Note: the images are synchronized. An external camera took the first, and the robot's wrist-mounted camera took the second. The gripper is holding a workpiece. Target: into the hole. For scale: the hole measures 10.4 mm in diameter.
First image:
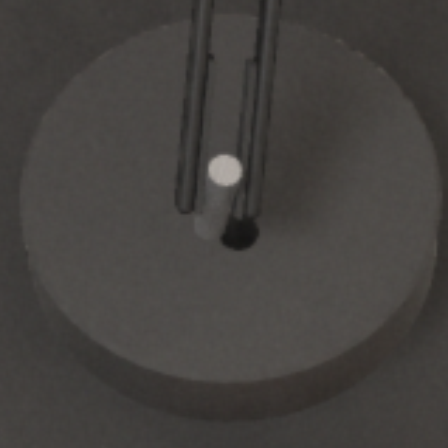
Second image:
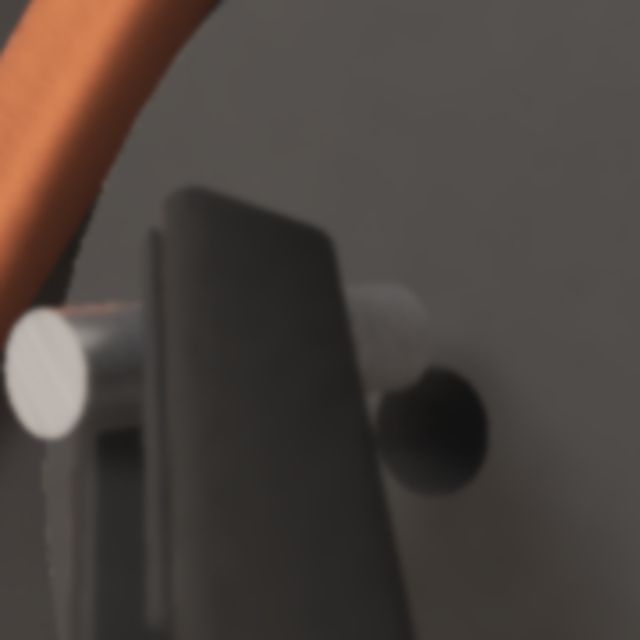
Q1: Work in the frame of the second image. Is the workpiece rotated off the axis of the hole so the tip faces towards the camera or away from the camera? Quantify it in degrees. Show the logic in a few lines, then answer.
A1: If it were straight, the workpiece would be seen about 32° from end-on
It's seen about 41° from end-on
Its rear end leans 41 - 32 = 9° away from the camera, so its tip points towards the camera
Answer: Towards, 9°

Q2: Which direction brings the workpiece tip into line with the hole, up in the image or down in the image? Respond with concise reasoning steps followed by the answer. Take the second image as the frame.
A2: Tip at [389, 336], hole at [430, 430]
Gap along the axis ≈ 8.9 mm
Pushed straight in, it lands at [451, 336]
Its miss has a component of 93.0 px up in the image
Scale that way ≈ 12.94 px/mm
Offset = 93.0 / 12.94 = 7.2 mm
Answer: Down

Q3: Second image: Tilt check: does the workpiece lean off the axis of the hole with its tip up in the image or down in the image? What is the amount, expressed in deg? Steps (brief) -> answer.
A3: Tip at [389, 336]
30 mm back along its center line: [74, 370]
If it were straight, that would be at [124, 339]
The difference has a component of 27.9 px down in the image
At about 16.27 px/mm, that's 27.9 / 16.27 = 1.7 mm
Its rear end leans asin(1.7 / 30) = 3° that way, so its tip points up in the image
Answer: Up, 3°

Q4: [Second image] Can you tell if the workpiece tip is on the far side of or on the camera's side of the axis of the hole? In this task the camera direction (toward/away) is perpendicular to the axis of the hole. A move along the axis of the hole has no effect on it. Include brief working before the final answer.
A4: The second image: tip at [389, 336], hole at [430, 430]
The first image: tip at [209, 225], hole at [238, 232]
Let g be the gap along the axis, d the offset away from the second image's camera, and s the offset downward in the second image
s ≈ -7.2 mm
In the second image it looks 2.3 mm out along the axis: 0.52 g + 0.86 d + 0.04 s = 2.3
In the first image it looks 2.0 mm out along the axis: 0.48 g - 0.69 d + 0.54 s = 2.0
Solving: g = 8.9 mm, d = -2.4 mm
Answer: Camera's side
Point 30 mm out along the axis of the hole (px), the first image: [236, 173]
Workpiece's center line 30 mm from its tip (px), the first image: [223, 174]
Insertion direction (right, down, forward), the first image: [-0.03, 0.50, 0.87]
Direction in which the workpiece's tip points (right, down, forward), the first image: [-0.17, 0.43, 0.89]
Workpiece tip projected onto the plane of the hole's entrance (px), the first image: [210, 242]

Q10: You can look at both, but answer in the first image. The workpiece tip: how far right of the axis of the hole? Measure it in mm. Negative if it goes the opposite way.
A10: -7.2

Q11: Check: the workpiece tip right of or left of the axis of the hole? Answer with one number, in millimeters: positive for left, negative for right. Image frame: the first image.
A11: 7.2
